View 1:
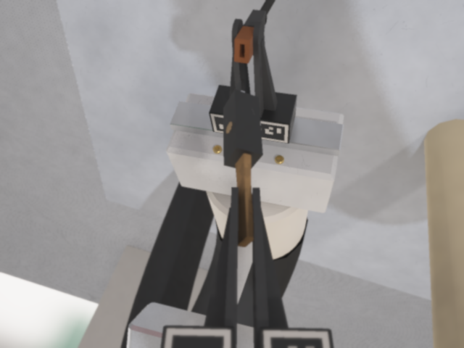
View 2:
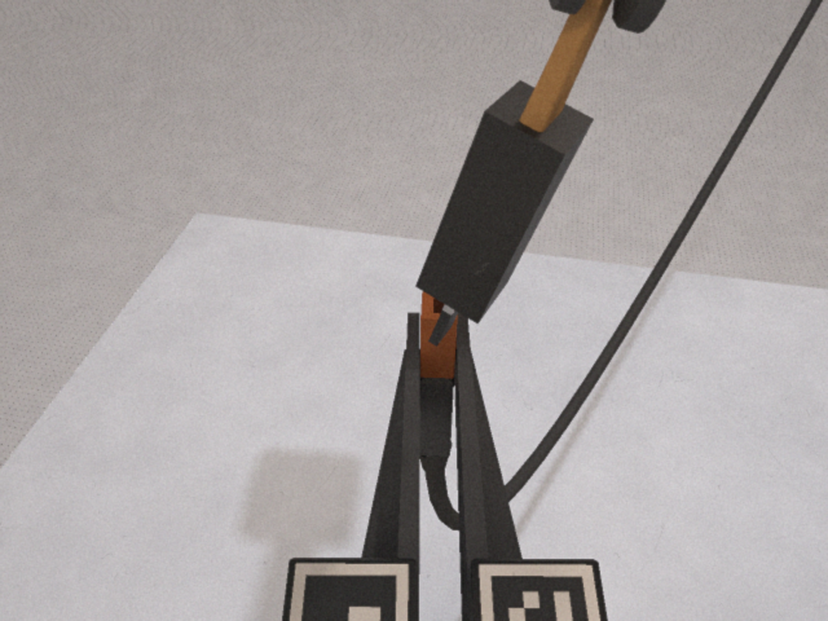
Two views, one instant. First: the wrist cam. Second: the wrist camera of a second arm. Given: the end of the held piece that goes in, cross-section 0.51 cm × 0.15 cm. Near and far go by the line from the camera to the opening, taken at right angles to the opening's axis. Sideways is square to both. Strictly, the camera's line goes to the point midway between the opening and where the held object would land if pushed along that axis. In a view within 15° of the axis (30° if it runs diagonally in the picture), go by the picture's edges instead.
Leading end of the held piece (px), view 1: (239, 82)
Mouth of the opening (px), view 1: (242, 51)
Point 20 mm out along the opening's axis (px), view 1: (228, 75)
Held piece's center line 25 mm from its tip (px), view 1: (241, 128)
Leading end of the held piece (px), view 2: (439, 335)
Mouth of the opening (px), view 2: (439, 303)
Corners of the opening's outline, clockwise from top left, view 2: (433, 295), (444, 295), (444, 312), (433, 312)
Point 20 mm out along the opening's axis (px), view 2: (442, 196)
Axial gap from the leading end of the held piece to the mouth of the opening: 2.3 mm
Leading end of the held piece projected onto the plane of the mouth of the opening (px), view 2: (439, 346)
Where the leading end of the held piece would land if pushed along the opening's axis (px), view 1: (241, 80)
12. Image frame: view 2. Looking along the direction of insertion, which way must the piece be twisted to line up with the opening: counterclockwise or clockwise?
counterclockwise
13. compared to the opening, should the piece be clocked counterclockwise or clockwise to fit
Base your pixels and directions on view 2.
counterclockwise
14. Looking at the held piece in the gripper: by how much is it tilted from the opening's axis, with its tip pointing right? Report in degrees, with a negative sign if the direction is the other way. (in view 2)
-16
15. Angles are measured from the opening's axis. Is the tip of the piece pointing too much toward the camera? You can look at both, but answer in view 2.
No
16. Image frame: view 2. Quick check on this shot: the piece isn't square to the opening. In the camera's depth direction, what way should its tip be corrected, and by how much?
Toward the camera, 13°
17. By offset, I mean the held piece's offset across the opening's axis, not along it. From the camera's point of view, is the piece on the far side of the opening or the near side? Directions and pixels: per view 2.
The near side
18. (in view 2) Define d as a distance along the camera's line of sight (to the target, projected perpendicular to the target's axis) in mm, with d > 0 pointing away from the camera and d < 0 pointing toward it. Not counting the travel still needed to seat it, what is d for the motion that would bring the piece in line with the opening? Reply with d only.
12.6
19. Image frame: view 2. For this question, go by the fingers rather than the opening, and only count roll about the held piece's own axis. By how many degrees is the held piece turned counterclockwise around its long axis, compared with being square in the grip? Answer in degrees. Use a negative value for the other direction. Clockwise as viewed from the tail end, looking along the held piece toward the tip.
-24
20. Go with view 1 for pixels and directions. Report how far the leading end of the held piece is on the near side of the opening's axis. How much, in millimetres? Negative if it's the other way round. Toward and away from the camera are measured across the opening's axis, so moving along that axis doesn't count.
-11.6
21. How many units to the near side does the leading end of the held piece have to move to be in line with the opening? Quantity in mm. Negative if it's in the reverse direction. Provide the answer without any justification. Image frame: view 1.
11.6
